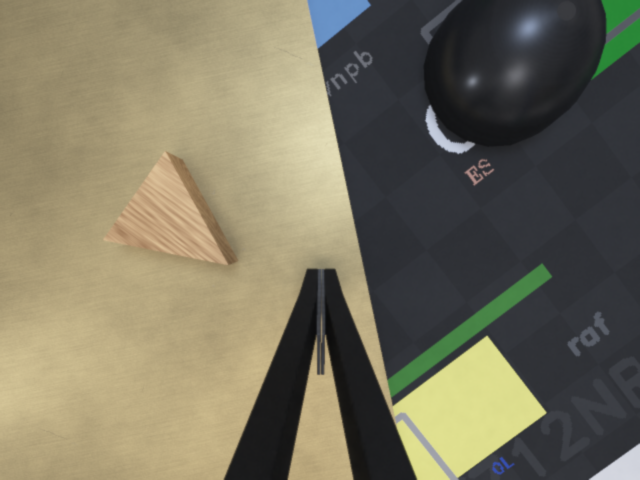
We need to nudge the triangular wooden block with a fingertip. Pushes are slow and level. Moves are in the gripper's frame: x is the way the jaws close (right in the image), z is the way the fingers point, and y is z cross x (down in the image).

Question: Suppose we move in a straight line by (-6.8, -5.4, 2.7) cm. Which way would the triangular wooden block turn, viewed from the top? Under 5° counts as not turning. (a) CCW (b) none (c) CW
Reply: a

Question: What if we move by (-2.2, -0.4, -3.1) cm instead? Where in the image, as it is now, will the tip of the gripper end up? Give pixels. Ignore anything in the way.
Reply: (257, 336)
